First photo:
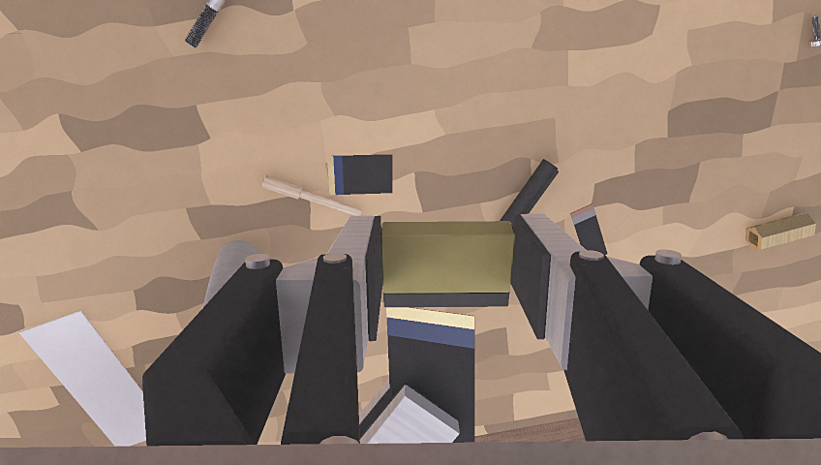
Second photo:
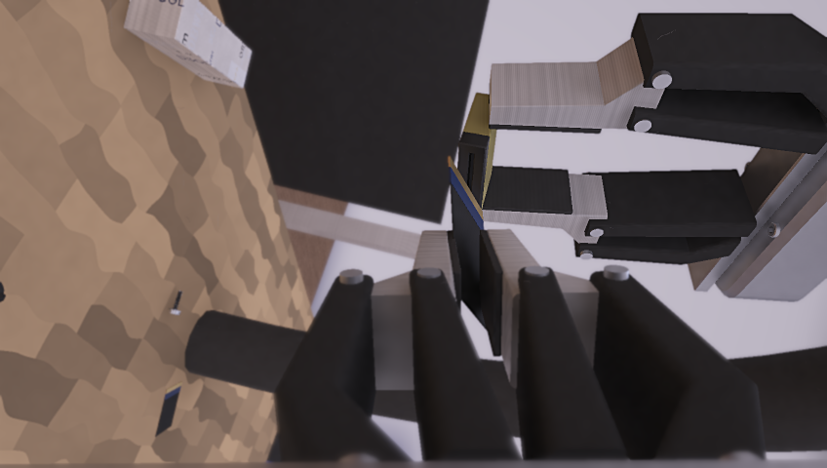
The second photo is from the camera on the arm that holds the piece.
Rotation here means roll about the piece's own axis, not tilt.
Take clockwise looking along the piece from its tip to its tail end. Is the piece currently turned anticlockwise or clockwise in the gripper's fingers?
clockwise

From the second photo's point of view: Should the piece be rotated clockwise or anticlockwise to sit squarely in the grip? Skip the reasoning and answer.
clockwise

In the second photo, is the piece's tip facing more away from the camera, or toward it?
away
